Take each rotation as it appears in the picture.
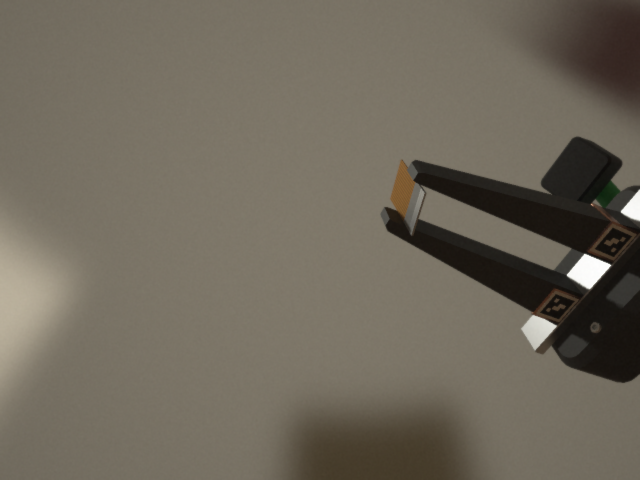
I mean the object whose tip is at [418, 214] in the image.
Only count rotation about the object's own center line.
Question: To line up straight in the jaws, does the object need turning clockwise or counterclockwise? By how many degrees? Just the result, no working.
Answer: Clockwise, 16 degrees
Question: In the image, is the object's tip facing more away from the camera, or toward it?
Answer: Toward
